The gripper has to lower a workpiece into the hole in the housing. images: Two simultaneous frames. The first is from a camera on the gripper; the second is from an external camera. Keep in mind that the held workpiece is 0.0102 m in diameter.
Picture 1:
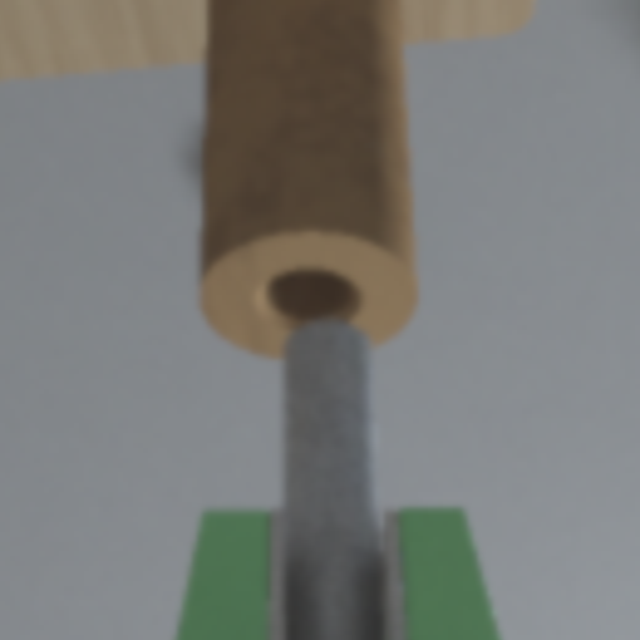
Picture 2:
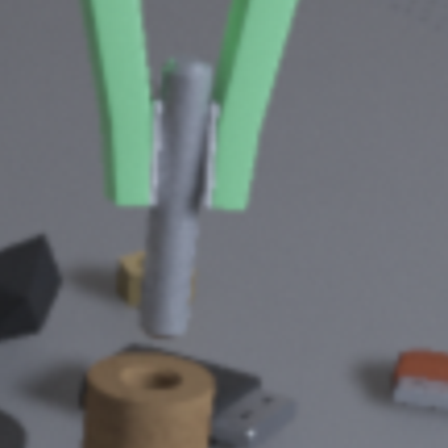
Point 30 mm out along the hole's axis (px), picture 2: (164, 243)
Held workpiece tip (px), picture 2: (161, 333)
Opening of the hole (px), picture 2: (151, 377)
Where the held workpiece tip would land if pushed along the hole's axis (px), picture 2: (157, 369)
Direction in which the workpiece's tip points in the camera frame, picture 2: [-0.14, 0.94, 0.30]
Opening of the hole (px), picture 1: (308, 301)

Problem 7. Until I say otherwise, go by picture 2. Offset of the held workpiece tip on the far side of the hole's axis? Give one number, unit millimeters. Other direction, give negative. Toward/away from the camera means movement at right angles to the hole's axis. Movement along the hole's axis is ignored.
4.8
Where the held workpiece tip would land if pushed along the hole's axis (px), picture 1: (325, 278)
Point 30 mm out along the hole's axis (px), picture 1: (311, 523)
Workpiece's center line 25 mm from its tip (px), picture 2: (172, 221)
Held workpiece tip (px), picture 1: (327, 335)

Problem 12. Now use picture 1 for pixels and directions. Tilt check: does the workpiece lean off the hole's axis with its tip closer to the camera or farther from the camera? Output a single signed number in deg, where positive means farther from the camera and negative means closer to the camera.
0.1
